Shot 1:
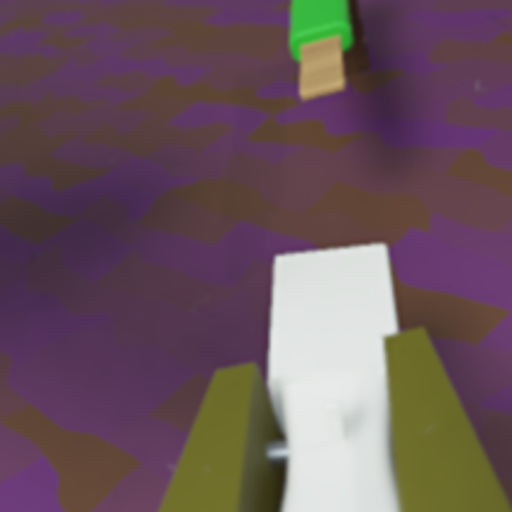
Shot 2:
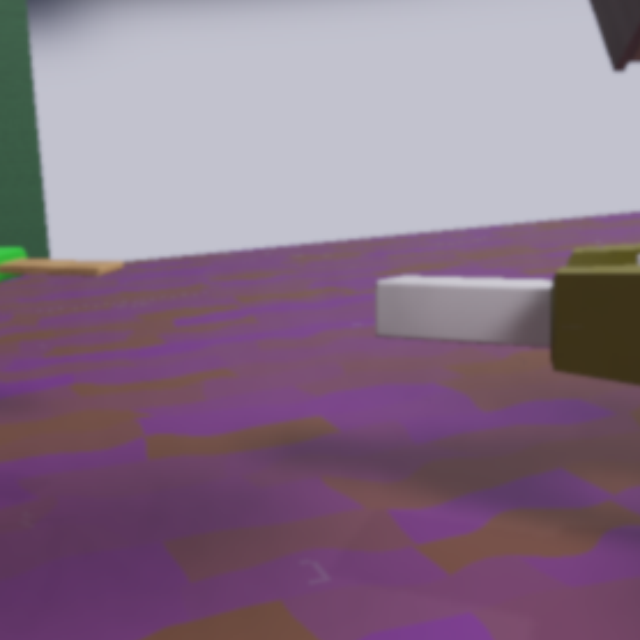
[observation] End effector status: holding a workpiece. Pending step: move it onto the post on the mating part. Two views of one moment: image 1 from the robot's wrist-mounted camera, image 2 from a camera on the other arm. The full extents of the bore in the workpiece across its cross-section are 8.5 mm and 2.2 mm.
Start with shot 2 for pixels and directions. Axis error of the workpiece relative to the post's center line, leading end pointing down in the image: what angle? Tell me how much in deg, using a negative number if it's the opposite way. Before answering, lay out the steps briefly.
Leading end at [389, 305]
20 mm back along its center line: [527, 311]
If it were straight, that would be at [527, 311]
The difference has a component of 0.0 px down in the image
At about 7.0 px/mm, that's 0.0 / 7.0 = 0.0 mm
Its back end leans asin(0.0 / 20) = 0° that way
Final answer: 0
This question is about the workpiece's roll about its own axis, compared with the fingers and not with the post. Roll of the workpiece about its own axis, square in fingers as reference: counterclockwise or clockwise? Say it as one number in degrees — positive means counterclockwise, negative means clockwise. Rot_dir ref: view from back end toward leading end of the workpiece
-7
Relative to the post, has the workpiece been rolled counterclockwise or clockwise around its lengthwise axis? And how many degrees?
Clockwise, 7°
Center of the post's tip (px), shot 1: [322, 92]
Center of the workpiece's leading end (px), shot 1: [333, 276]
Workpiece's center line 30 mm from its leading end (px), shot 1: [339, 432]
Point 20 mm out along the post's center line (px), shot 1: [324, 141]
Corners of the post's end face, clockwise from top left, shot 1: [301, 94], [342, 82], [344, 90], [302, 101]
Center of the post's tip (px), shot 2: [111, 268]
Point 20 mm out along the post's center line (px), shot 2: [208, 271]
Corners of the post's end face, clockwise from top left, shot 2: [99, 268], [123, 261], [123, 268], [100, 275]
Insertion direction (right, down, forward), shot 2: [-0.87, -0.04, 0.49]
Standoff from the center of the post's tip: 51.6 mm
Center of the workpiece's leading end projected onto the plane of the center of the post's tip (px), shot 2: [112, 293]
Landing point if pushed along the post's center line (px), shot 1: [327, 117]
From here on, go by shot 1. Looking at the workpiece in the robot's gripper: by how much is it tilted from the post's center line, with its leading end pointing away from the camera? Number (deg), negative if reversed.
0
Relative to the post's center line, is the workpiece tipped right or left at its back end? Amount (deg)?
0°
